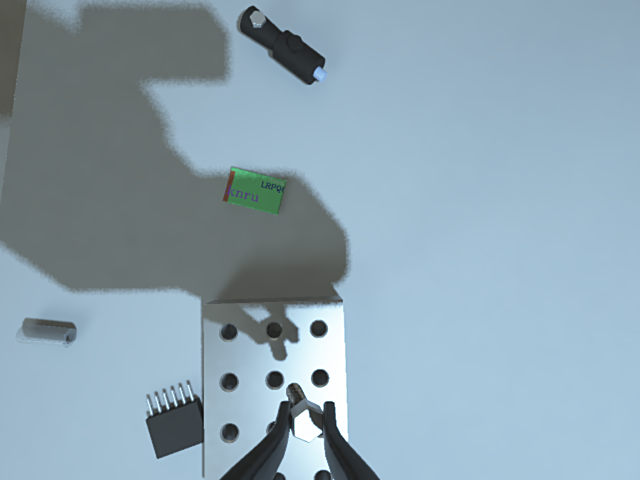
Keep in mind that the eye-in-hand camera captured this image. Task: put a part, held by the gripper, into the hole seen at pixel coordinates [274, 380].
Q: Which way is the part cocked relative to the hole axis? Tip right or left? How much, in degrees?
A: Left, 12.5°
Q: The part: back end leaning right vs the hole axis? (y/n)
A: Yes
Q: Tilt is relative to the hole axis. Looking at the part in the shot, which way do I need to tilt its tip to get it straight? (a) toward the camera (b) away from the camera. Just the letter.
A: a
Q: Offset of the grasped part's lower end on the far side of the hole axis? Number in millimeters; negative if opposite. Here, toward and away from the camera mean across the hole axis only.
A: -6
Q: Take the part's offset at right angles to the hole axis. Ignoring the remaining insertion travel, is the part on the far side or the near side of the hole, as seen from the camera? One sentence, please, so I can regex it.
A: It is on the near side.
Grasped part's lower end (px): x=293, y=390
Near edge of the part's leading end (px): x=295, y=382
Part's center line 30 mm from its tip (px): x=306, y=419
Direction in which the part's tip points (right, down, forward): [-0.26, 0.07, 0.96]
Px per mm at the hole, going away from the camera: 1.8
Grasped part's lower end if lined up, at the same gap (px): x=269, y=399
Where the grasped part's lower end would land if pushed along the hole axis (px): x=295, y=372
